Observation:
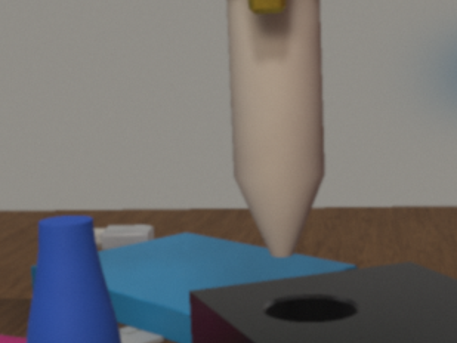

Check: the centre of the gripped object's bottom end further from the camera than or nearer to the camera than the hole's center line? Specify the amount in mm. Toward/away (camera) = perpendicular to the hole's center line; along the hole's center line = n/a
Further, 0.3 mm
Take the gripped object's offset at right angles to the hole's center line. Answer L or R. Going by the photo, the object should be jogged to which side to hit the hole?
R
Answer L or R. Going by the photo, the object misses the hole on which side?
L
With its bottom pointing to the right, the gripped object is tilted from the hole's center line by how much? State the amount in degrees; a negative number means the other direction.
0
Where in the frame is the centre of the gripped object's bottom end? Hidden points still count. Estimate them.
(282, 254)
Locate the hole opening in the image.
(310, 307)
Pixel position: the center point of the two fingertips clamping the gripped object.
(269, 5)
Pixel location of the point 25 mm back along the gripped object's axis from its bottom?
(278, 156)
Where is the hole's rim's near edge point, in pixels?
(311, 321)
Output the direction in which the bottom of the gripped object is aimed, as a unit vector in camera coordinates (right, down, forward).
[0.05, 0.99, 0.13]
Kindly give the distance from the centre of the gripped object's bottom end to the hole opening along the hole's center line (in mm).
13.9 mm
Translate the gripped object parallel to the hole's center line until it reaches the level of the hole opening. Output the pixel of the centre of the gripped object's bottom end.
(283, 307)
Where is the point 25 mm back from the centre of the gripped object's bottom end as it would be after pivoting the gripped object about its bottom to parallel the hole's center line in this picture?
(278, 156)
